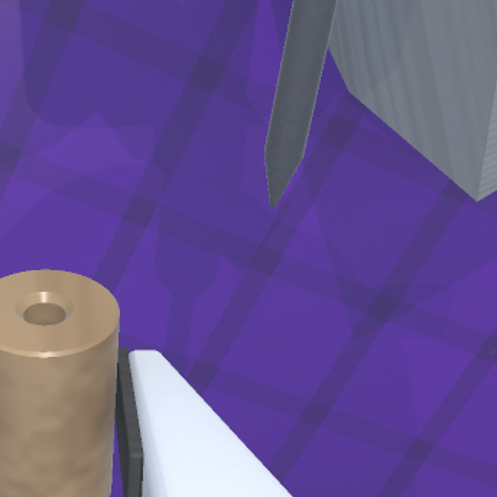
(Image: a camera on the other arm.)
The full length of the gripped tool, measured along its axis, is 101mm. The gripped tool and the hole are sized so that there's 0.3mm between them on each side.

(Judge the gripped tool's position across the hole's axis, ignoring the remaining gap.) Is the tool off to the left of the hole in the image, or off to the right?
It's off to the right.
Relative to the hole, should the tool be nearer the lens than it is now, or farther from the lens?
Nearer
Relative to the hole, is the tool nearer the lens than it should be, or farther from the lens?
Farther
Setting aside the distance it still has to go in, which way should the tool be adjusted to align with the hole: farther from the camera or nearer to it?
Nearer
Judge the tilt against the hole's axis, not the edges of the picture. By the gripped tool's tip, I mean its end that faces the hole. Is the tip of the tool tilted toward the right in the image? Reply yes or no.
no
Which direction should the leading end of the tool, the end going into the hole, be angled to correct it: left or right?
right
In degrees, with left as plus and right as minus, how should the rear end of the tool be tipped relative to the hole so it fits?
+3°
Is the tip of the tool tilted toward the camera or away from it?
toward
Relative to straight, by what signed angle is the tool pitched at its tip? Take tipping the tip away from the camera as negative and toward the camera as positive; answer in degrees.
+2°
